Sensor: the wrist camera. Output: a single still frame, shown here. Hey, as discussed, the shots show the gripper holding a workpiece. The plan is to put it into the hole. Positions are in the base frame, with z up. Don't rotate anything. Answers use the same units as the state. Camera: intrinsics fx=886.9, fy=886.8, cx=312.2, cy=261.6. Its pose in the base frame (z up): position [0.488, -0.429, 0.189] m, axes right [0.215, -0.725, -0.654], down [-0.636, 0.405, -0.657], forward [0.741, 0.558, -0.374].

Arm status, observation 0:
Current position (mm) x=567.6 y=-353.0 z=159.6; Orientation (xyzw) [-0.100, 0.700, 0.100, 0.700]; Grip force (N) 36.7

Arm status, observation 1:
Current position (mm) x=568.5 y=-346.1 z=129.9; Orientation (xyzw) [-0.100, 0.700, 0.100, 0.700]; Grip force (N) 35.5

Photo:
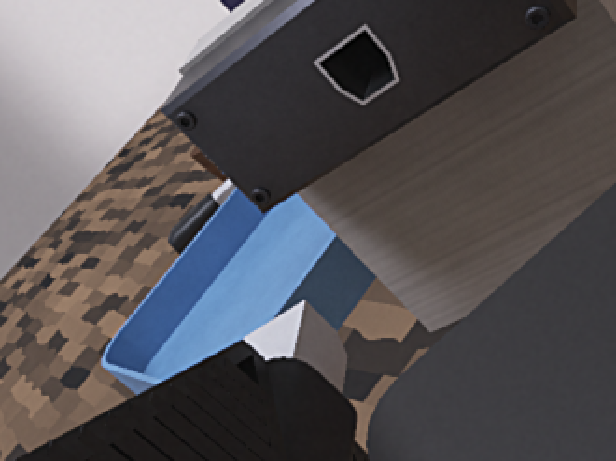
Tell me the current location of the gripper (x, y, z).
x=568.5 y=-346.1 z=129.9
